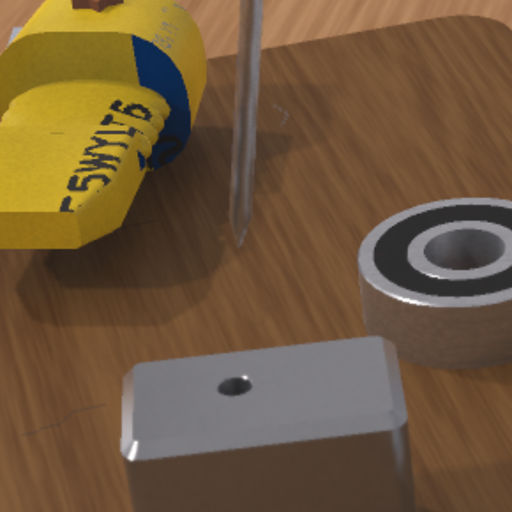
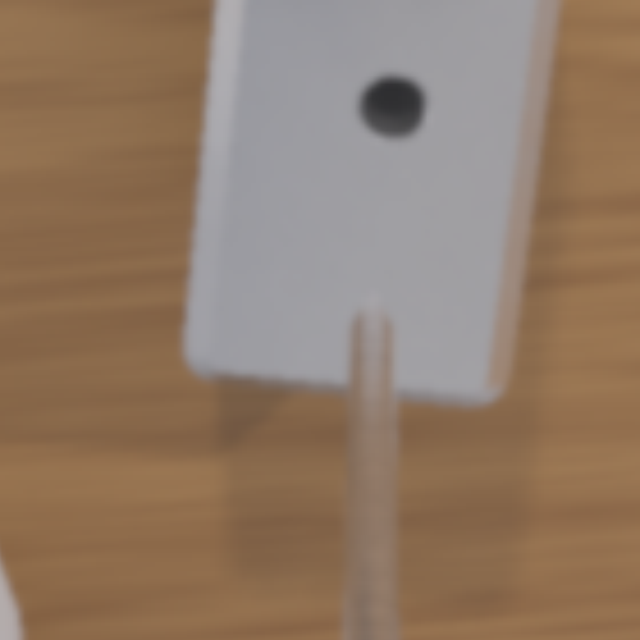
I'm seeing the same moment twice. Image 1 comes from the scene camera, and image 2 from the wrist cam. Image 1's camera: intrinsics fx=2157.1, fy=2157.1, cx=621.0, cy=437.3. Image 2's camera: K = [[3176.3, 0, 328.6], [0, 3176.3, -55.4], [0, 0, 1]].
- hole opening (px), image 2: (393, 108)
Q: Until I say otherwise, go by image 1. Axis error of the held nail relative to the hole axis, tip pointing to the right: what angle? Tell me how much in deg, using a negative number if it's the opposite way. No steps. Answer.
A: -10
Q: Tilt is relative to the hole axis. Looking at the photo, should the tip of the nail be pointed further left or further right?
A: It should be pointed further right.
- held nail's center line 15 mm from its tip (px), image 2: (371, 450)
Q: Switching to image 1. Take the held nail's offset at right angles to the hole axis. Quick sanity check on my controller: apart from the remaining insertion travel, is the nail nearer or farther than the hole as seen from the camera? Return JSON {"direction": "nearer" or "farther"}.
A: {"direction": "nearer"}
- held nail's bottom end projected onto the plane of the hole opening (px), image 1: (259, 388)
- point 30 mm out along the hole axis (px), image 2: (403, 306)
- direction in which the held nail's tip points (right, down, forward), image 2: [0.01, -0.49, 0.87]
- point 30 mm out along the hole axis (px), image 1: (204, 187)
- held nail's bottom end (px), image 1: (238, 246)
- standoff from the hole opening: 21.8 mm
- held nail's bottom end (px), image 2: (371, 293)
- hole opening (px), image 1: (235, 385)
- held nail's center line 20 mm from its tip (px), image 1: (246, 103)
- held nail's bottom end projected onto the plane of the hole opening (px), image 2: (367, 151)
